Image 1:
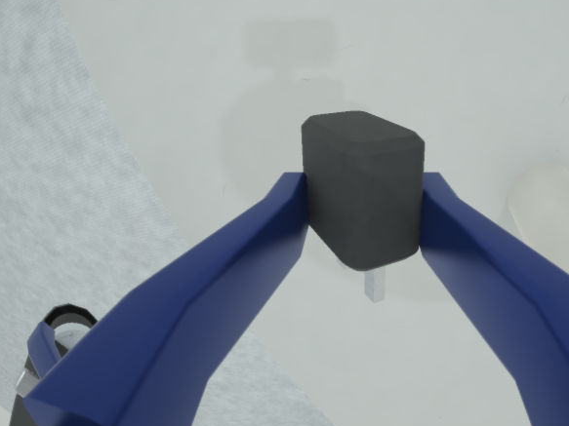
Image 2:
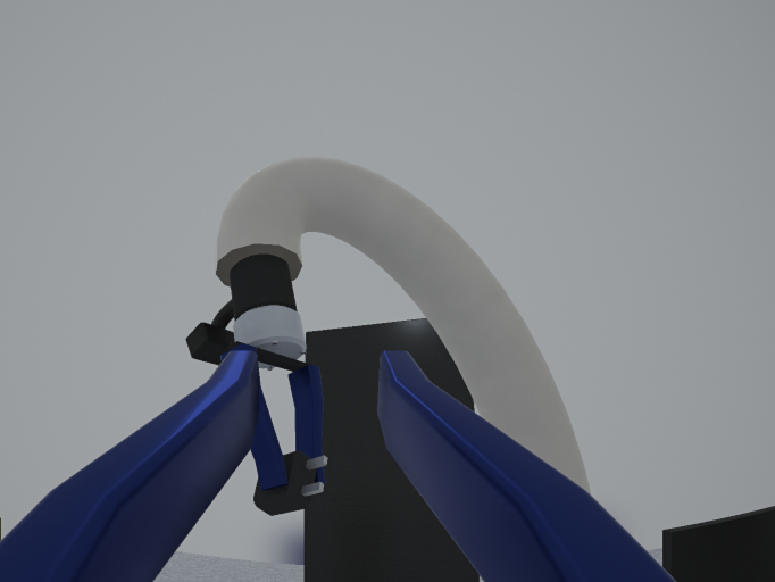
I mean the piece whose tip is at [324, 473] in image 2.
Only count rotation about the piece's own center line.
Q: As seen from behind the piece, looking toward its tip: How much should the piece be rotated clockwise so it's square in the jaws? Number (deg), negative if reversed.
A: 27.8

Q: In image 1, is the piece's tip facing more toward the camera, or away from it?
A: away

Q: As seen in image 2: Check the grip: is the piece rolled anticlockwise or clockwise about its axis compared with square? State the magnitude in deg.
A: 27.8° clockwise
